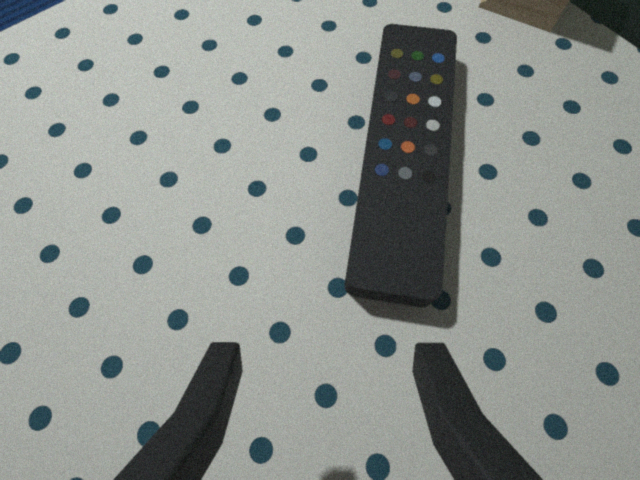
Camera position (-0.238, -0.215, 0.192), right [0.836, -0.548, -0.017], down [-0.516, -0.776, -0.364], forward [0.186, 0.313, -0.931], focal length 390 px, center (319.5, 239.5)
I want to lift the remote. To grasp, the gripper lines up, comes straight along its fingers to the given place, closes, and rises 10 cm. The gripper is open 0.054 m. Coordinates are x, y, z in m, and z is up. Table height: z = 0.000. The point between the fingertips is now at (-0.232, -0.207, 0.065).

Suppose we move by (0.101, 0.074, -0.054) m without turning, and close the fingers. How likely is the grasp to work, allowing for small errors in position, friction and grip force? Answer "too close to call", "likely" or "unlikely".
likely

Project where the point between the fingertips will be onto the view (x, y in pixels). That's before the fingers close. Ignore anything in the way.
(405, 144)

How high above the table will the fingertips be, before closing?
0.011 m

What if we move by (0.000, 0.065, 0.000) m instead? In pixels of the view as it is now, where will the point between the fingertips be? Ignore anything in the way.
(228, 202)

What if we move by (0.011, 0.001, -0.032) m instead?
(348, 348)
